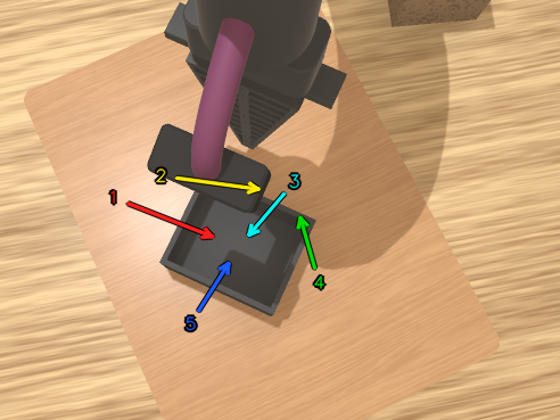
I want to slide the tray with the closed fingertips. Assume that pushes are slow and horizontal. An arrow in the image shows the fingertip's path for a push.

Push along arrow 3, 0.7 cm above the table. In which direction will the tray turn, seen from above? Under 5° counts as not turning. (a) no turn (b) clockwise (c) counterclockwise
a
